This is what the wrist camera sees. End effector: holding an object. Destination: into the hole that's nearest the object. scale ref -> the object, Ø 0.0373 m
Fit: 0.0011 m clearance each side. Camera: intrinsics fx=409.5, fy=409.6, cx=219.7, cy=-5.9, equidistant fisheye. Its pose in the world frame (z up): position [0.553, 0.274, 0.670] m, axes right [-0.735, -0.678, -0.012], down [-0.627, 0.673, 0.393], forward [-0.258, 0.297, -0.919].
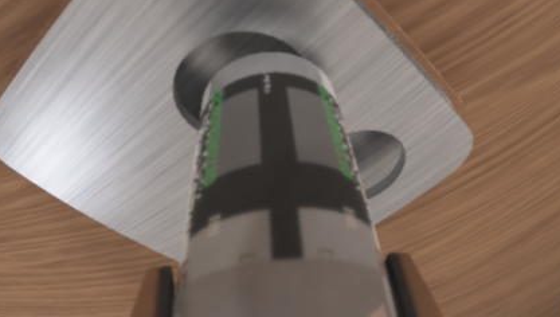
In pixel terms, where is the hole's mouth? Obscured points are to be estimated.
(242, 92)

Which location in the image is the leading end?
(268, 105)

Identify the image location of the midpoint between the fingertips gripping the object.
(281, 275)

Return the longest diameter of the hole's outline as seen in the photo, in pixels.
139 px

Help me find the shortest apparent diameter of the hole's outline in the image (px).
110 px

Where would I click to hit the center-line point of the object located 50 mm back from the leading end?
(279, 258)

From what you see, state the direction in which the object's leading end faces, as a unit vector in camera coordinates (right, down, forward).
[0.05, -0.38, 0.93]

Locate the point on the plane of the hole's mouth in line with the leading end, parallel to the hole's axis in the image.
(268, 100)

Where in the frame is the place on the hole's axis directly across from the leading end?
(242, 97)

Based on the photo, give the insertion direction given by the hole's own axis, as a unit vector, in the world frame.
[0.00, 0.00, -1.00]

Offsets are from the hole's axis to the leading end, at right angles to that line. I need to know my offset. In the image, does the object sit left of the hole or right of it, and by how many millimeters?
Right of it, 7 mm

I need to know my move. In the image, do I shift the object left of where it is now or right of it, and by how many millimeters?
Left of it, 7 mm

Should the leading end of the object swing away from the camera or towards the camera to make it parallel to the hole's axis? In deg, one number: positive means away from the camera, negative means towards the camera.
-1

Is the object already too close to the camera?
No

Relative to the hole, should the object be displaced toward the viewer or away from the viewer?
Toward the viewer

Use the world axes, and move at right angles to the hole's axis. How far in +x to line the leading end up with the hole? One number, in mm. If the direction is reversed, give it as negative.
7

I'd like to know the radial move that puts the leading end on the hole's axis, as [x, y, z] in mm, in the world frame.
[7.5, 2.9, 0.0]

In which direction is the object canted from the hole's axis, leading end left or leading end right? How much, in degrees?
Right, 2°
